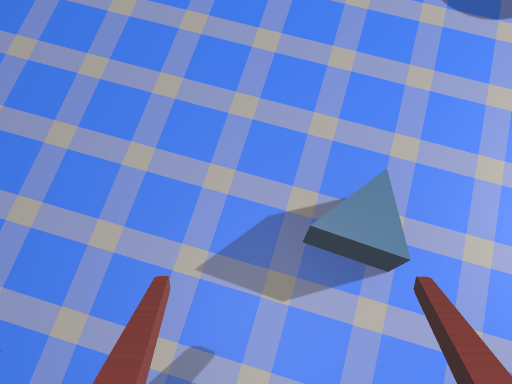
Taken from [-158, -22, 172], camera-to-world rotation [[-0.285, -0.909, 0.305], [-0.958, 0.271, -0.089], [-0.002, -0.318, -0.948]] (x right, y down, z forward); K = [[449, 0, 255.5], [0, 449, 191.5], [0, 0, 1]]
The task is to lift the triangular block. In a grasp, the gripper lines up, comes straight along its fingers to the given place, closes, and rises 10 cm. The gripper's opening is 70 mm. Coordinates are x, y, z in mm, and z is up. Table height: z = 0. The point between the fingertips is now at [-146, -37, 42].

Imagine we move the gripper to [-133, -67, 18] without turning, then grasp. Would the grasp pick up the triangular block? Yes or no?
Yes

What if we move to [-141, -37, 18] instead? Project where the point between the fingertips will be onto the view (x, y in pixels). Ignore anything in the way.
[282, 277]
